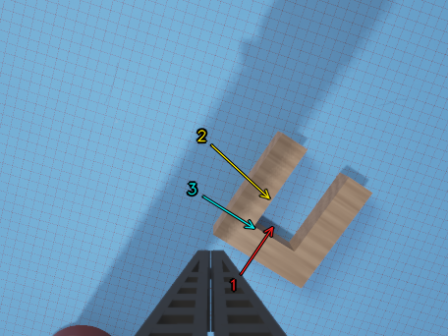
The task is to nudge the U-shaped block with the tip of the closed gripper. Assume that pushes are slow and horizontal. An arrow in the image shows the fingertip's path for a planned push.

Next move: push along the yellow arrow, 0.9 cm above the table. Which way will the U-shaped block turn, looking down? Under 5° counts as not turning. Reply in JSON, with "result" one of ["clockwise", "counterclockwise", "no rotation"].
{"result": "no rotation"}
